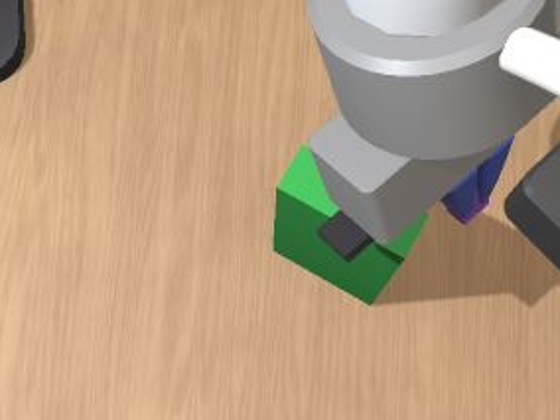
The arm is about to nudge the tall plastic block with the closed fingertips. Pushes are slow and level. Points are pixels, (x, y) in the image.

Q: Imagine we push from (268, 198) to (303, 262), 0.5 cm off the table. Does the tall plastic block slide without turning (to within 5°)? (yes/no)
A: no
